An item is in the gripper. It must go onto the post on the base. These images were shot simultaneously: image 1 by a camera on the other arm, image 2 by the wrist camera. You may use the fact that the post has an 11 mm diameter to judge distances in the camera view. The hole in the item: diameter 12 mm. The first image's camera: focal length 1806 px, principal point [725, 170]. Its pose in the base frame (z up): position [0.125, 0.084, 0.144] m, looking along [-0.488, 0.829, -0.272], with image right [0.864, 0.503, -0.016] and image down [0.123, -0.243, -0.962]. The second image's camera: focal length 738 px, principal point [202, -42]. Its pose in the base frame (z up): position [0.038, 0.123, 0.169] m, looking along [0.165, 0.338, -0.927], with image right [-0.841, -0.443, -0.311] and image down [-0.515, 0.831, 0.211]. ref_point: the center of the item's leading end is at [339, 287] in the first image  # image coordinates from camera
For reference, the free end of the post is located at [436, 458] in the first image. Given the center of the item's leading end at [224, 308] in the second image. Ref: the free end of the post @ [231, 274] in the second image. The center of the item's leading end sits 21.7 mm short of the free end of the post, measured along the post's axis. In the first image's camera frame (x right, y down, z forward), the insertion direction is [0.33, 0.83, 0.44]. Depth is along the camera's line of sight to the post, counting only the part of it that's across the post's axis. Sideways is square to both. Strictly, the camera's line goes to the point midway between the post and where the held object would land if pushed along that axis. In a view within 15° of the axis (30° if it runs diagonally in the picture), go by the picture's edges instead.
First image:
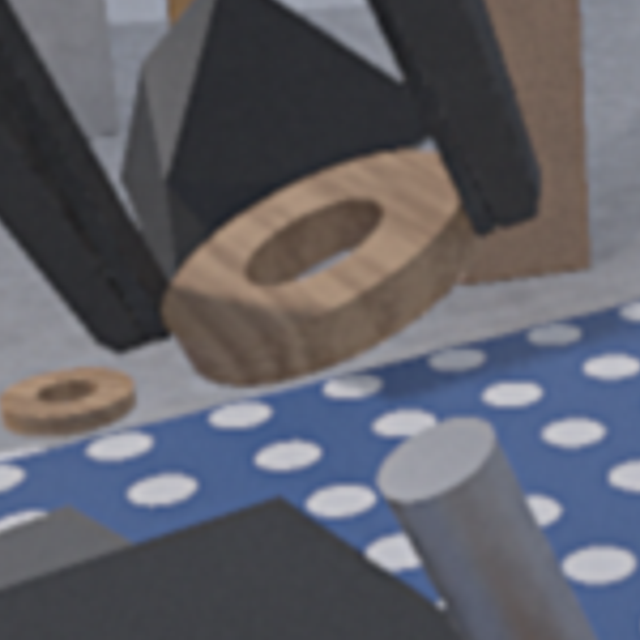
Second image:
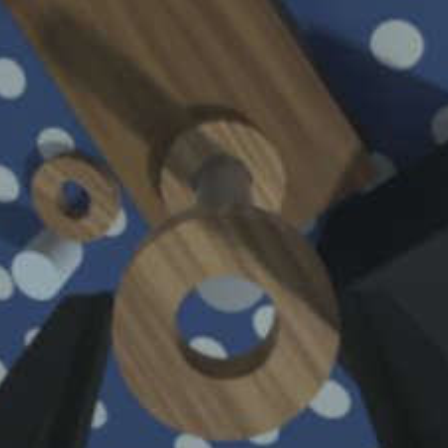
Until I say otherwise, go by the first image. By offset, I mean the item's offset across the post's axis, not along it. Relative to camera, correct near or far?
Far
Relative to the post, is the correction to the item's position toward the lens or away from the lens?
Away from the lens
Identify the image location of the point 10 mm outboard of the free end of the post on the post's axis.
[389, 369]
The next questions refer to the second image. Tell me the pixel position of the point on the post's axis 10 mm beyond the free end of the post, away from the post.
[234, 307]
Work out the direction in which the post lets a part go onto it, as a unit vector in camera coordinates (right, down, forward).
[0.00, -0.01, 1.00]
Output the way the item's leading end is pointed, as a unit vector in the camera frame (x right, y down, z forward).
[-0.02, -0.01, 1.00]
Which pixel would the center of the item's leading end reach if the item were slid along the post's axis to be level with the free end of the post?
[220, 237]
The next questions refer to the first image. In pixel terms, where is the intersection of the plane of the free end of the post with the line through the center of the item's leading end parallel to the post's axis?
[446, 491]
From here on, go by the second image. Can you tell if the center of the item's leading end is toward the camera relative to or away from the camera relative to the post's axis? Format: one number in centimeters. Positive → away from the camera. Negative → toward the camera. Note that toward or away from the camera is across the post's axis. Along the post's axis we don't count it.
-0.57
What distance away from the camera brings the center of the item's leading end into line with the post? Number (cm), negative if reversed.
0.57
